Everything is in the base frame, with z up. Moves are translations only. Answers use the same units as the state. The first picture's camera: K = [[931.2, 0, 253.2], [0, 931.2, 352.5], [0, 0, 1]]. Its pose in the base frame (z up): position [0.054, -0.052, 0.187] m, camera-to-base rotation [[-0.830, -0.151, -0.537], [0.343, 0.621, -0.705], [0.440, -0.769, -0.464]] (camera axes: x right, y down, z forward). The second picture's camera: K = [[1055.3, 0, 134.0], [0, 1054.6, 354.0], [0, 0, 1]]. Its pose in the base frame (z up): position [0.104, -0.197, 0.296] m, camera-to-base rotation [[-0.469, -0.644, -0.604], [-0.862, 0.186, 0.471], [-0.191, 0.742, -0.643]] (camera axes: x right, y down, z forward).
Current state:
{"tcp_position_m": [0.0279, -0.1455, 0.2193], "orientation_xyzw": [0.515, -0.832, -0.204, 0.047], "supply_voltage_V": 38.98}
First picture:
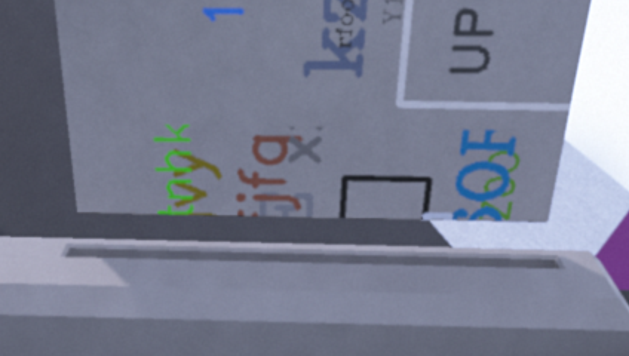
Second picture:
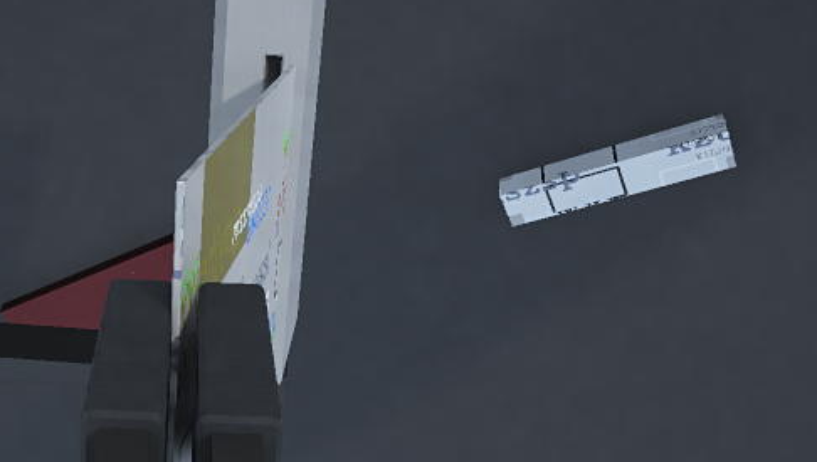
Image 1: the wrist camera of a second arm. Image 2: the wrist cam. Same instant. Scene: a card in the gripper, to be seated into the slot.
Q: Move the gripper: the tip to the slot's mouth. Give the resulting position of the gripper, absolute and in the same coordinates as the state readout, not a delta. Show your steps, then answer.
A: Now at [0.0279, -0.1455, 0.2193]
Move by [0.0002, 0.0039, -0.0030]
x: 0.0279 + 0.0002 = 0.0281
y: -0.1455 + 0.0039 = -0.1416
z: 0.2193 - 0.0030 = 0.2163
Final answer: [0.0281, -0.1416, 0.2163]
